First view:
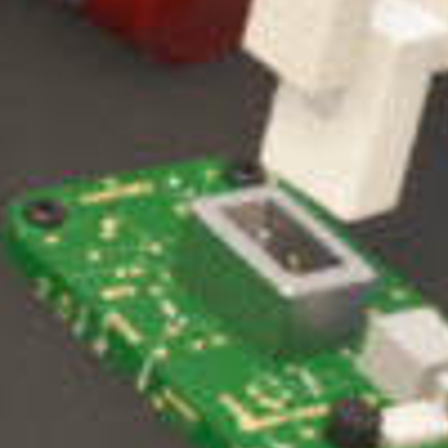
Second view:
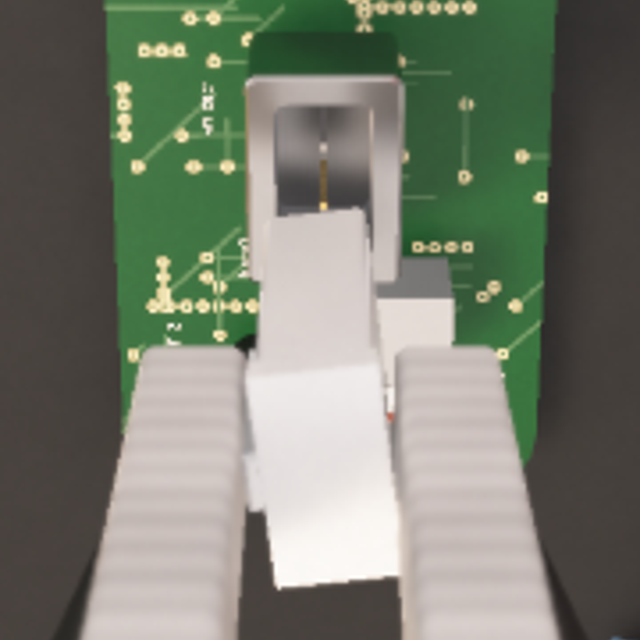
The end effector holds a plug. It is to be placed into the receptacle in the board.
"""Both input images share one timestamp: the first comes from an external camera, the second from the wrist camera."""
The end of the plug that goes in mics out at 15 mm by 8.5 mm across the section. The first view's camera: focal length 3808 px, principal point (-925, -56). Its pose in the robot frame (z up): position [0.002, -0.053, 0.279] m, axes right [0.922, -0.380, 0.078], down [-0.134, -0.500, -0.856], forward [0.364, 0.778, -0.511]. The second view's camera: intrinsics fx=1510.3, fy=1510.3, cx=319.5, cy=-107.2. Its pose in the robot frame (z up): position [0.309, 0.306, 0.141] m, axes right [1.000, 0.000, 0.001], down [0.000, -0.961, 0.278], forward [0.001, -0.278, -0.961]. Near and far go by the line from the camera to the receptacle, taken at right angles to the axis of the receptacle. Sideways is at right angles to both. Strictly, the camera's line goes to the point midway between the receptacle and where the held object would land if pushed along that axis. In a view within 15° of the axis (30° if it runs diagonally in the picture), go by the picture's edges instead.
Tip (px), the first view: (326, 184)
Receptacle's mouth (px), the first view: (281, 236)
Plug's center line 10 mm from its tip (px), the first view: (344, 115)
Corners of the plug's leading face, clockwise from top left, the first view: (257, 162), (306, 147), (397, 207), (347, 223)
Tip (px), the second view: (325, 292)
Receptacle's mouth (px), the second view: (324, 184)
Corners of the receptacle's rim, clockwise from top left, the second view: (273, 105), (374, 105), (372, 260), (275, 260)
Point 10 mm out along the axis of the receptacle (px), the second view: (324, 238)
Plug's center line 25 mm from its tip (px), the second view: (326, 472)
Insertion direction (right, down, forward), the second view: [0.00, -0.28, 0.96]
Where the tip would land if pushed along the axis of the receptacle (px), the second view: (324, 229)
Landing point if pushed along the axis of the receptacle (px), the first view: (305, 257)
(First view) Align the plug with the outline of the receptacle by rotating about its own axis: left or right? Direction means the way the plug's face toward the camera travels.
Left
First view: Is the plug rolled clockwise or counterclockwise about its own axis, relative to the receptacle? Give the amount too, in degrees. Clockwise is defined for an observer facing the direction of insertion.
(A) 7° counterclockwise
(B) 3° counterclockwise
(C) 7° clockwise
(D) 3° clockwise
A
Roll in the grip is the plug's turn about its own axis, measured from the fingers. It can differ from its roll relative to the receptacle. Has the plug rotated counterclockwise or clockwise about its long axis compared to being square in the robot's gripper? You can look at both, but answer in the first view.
Counterclockwise
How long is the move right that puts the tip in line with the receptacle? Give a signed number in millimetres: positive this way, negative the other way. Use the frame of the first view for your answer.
-3.4
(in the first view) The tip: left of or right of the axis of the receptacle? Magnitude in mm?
Right, 3.4 mm
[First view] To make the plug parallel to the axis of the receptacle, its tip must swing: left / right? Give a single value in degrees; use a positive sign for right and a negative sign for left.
-2
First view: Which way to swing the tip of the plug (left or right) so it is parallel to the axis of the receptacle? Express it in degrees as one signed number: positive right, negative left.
-2
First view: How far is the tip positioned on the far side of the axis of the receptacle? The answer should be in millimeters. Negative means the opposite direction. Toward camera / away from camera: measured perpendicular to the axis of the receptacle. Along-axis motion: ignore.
-3.1
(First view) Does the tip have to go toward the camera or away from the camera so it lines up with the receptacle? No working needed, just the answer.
Away
